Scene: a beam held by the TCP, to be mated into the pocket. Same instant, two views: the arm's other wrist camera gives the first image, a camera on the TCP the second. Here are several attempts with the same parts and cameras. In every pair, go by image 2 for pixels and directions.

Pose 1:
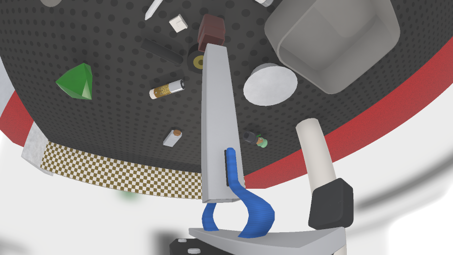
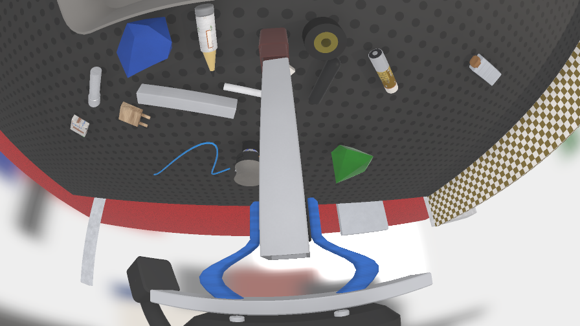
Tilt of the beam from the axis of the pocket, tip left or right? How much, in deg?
0°
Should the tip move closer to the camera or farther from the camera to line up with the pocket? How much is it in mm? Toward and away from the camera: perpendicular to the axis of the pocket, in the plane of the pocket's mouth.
4.4 mm farther
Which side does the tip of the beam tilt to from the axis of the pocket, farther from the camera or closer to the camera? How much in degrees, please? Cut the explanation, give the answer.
0°
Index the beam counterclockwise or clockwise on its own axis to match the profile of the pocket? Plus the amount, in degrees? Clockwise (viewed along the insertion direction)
5° clockwise
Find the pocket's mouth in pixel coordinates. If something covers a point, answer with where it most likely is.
(274, 66)
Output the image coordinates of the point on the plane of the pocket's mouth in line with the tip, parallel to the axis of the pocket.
(276, 62)

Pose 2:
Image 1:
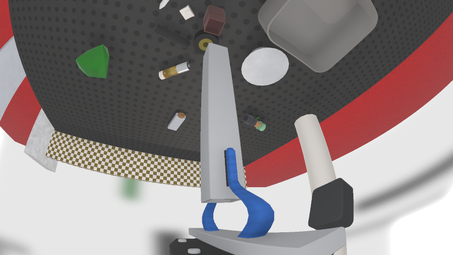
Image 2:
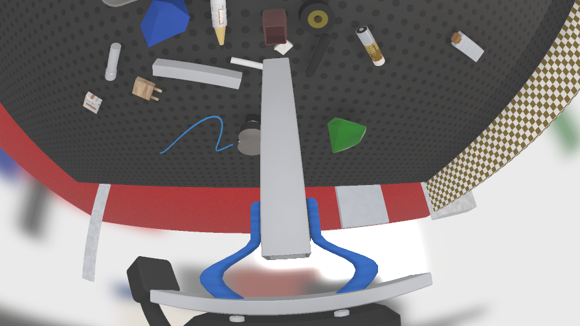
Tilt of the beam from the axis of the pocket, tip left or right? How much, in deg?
0°
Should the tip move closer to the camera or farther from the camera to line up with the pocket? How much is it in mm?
0.0 mm
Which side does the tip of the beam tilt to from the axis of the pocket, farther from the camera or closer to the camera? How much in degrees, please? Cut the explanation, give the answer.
0°
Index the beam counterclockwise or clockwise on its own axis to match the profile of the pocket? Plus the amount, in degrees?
0°
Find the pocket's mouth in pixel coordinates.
(275, 35)
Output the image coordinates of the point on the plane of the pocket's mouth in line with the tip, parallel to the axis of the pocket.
(275, 35)

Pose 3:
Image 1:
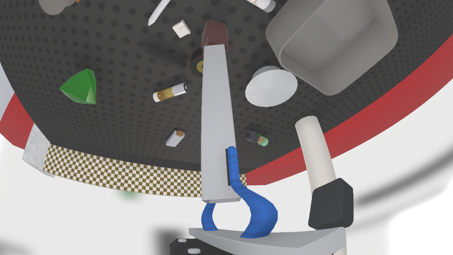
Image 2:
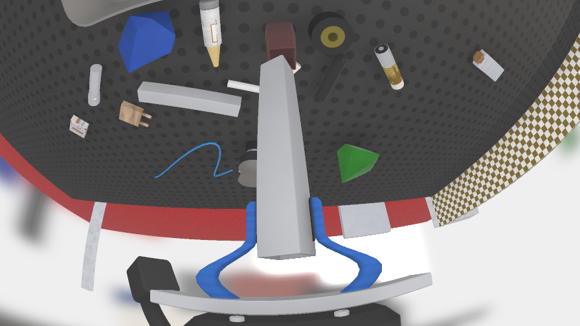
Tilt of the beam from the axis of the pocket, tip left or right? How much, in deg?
1° right
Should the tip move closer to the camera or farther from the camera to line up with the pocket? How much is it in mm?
2.4 mm closer
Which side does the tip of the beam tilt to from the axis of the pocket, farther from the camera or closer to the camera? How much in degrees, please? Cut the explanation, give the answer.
1° closer
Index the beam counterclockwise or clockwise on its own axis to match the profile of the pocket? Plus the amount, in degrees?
25° clockwise
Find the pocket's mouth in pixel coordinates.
(282, 59)
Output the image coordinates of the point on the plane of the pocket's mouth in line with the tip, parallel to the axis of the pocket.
(276, 62)

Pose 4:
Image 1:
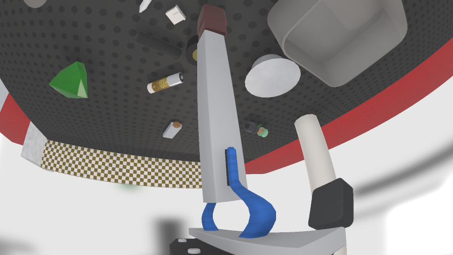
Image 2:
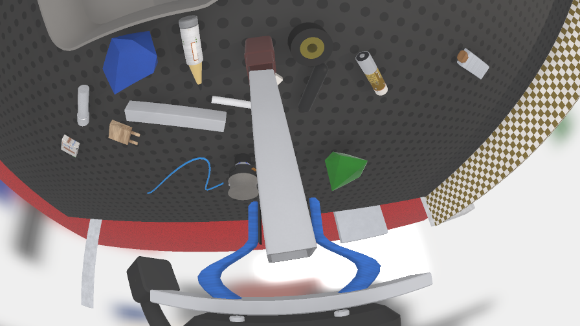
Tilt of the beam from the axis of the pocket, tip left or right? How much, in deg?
2° left
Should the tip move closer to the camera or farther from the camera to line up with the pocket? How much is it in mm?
2.3 mm closer
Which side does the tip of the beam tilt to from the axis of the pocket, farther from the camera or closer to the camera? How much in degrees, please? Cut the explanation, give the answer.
2° farther
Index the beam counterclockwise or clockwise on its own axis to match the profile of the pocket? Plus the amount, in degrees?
5° counterclockwise
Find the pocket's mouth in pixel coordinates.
(261, 75)
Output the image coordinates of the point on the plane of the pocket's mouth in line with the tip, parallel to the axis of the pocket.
(261, 77)
